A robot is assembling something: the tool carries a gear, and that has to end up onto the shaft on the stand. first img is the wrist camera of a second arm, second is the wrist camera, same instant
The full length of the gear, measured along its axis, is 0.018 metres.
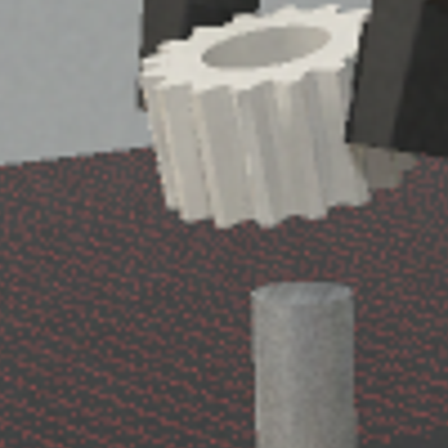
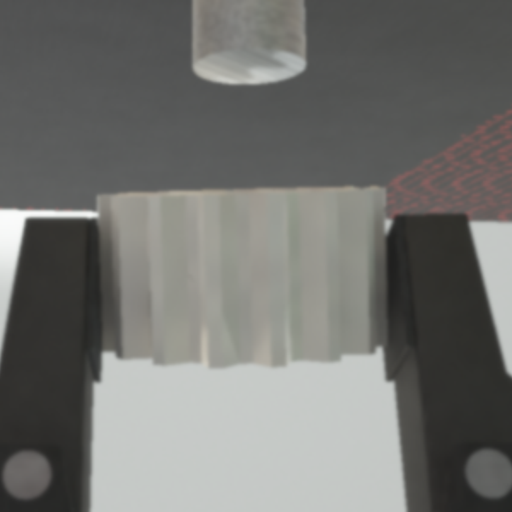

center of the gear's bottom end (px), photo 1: (290, 178)
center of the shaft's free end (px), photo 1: (302, 292)
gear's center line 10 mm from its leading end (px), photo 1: (277, 104)
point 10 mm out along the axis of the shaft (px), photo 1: (300, 216)
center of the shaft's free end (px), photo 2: (249, 67)
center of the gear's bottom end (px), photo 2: (239, 191)
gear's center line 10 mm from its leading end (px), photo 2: (241, 278)
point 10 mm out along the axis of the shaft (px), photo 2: (251, 150)
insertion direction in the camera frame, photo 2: [0.00, -0.98, 0.19]
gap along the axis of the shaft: 15 mm
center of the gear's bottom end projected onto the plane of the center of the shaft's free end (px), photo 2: (237, 67)
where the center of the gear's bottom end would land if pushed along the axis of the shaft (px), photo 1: (293, 291)

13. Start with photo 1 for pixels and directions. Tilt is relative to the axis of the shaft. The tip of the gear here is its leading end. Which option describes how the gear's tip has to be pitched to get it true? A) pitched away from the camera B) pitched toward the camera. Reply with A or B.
B

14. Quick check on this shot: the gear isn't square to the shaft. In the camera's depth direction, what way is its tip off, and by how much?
Away from the camera, 9°

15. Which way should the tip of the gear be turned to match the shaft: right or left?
Left

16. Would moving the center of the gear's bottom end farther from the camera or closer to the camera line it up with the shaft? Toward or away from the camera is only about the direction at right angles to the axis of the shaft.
closer
